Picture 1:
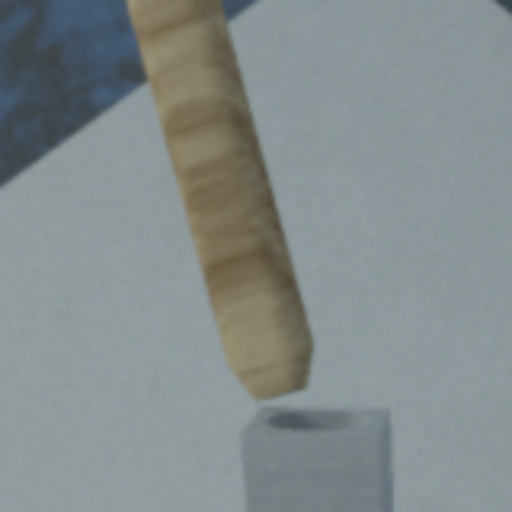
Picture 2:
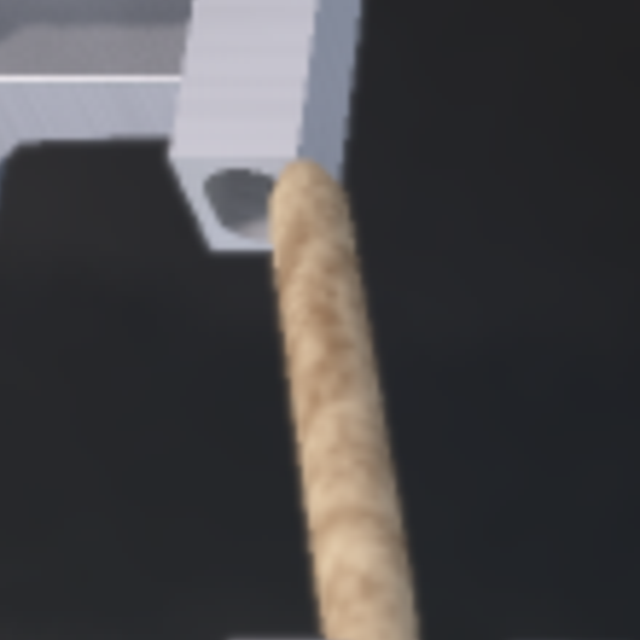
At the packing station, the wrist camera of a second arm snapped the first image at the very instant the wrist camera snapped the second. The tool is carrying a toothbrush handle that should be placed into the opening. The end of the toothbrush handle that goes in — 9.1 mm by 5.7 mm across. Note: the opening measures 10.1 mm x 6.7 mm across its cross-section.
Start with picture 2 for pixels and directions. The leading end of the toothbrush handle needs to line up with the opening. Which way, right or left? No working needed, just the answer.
left
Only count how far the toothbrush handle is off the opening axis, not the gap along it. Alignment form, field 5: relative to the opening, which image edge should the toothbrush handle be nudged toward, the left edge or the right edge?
Left edge
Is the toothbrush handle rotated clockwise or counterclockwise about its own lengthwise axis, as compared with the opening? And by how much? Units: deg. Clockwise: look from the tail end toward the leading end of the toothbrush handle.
clockwise, 9°
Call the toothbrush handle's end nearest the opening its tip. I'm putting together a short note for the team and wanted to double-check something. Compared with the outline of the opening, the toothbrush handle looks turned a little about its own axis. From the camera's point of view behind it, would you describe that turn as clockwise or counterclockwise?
Clockwise
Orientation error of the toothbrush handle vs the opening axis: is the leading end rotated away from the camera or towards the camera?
away
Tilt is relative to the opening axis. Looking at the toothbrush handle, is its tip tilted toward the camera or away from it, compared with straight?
away
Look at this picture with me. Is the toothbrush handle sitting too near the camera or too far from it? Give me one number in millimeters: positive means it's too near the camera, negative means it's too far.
+5.8 mm
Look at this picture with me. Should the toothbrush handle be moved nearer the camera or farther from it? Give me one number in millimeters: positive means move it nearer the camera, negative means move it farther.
-5.8 mm
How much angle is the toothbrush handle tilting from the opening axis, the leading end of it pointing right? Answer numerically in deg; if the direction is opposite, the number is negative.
-10
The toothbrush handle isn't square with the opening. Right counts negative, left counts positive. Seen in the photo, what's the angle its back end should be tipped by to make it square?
10°
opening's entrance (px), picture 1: (318, 420)
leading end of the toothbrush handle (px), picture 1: (281, 394)
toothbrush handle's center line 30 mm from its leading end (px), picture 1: (199, 95)
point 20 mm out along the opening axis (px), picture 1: (305, 206)
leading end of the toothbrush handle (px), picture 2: (304, 188)
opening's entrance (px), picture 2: (252, 206)
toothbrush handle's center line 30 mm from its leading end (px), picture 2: (348, 485)
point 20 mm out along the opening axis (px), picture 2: (220, 439)
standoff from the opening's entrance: 0.0013 m
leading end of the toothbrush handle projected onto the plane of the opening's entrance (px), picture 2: (306, 173)
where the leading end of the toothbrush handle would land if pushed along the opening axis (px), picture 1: (282, 406)
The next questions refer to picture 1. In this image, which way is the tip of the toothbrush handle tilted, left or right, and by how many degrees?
Right, 12 degrees
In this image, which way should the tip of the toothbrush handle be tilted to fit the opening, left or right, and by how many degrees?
Left, 12 degrees
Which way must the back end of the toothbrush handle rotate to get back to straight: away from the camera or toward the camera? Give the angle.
Toward the camera, 18°
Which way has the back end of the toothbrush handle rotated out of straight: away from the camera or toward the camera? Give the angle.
Away from the camera, 18°
